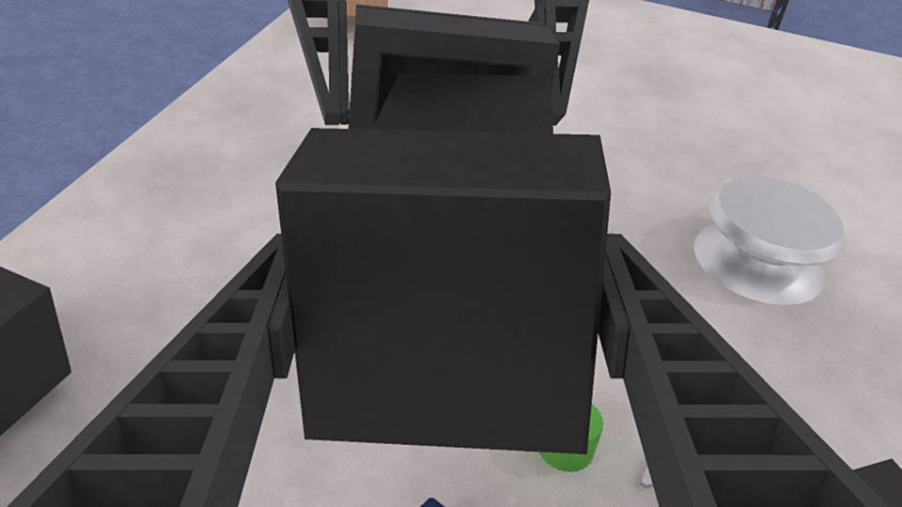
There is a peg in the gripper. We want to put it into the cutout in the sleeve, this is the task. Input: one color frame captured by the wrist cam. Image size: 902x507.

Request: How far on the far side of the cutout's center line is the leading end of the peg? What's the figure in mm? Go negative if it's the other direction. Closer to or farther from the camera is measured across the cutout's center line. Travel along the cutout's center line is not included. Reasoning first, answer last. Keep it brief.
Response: Tip at (473, 144), cutout at (447, 131)
Gap along the axis ≈ 9.6 mm
Pushed straight in, it lands at (469, 131)
Its miss has a component of 5.3 px away from the camera
Scale that way ≈ 3.45 px/mm
Offset = 5.3 / 3.45 = 1.5 mm
Answer: 1.5
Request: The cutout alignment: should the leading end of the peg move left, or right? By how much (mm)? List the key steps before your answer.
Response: Tip at (473, 144), cutout at (447, 131)
Gap along the axis ≈ 9.6 mm
Pushed straight in, it lands at (469, 131)
Its miss has a component of 21.9 px right
Scale that way ≈ 3.68 px/mm
Offset = 21.9 / 3.68 = 6.0 mm
Answer: left, 6.0 mm
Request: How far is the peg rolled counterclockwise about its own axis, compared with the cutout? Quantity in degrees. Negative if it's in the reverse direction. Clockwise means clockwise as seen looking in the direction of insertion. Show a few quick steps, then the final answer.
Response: Across its tip, its midline runs from (406, 142) to (541, 146)
Matched to the cutout, that would run from (406, 134) to (541, 153)
So it's rolled about 7° counterclockwise
Answer: 7
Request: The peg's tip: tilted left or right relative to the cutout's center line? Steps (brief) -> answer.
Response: Tip at (473, 144)
50 mm back along its center line: (459, 230)
If it were straight, that would be at (500, 232)
The difference has a component of 39.4 px left
At about 4.74 px/mm, that's 39.4 / 4.74 = 8.3 mm
Its back end leans asin(8.3 / 50) = 10° that way, so its tip points right
Answer: right
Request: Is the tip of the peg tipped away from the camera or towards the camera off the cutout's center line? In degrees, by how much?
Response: away, 3 degrees
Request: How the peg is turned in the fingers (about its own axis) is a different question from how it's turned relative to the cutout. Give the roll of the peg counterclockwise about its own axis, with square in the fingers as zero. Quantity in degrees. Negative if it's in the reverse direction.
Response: 0
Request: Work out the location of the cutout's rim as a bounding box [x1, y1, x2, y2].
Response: [370, 55, 528, 200]
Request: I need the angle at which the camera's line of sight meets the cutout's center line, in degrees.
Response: 22 degrees
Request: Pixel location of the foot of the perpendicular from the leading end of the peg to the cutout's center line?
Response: (450, 145)
